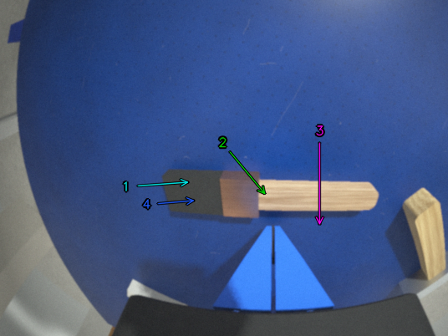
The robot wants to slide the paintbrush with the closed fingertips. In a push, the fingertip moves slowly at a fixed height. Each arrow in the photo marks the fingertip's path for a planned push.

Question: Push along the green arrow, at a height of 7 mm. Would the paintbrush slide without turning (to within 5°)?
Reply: Yes.
